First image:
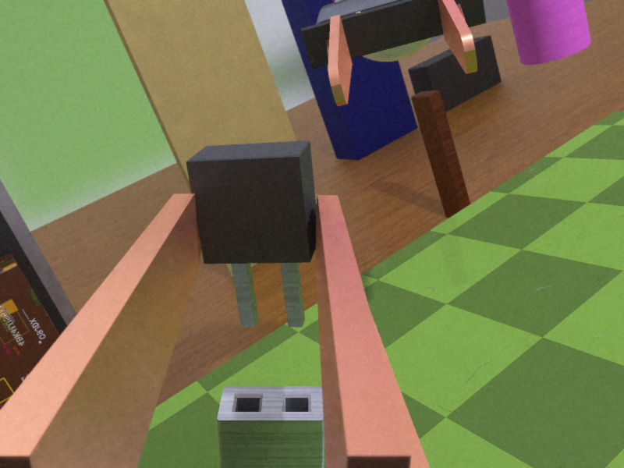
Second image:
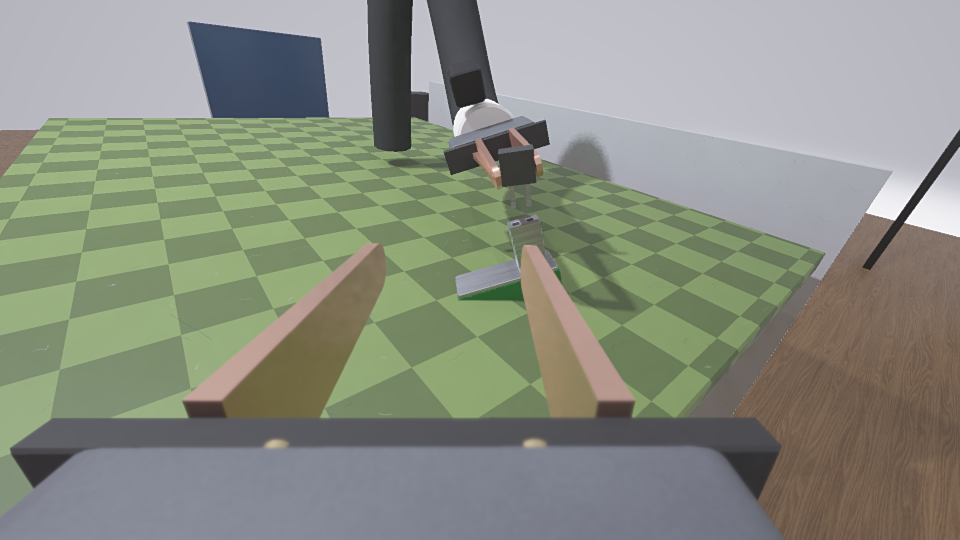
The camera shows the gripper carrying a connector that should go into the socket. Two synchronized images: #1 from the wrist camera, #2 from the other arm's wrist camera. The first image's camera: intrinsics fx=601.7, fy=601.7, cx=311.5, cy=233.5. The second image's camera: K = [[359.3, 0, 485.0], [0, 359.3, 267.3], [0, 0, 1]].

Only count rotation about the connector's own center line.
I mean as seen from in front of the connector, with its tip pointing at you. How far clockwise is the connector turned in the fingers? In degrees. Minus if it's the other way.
-11
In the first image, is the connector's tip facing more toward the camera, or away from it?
Away
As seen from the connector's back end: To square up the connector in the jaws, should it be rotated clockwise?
No
